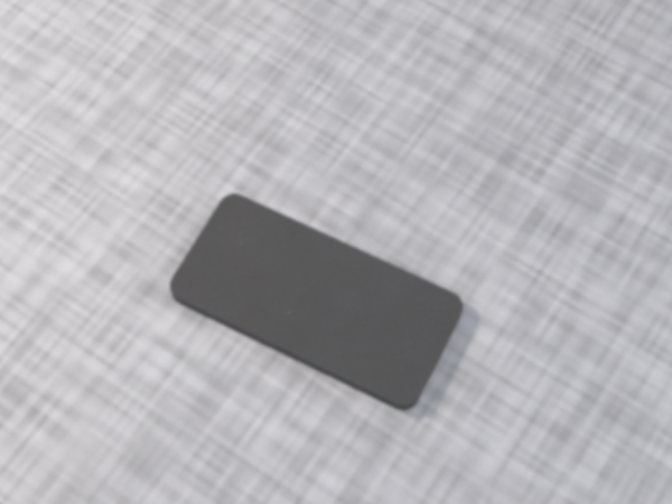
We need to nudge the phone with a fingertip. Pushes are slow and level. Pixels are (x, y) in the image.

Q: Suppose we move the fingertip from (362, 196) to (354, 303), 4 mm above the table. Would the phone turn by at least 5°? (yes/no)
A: yes
